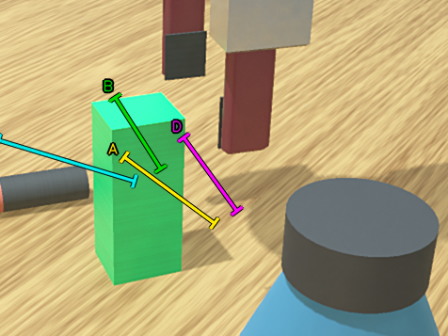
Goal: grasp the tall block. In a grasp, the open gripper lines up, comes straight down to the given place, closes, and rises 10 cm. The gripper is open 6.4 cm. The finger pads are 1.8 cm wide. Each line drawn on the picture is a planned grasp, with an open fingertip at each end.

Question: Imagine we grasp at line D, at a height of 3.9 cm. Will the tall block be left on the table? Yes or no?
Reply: Yes
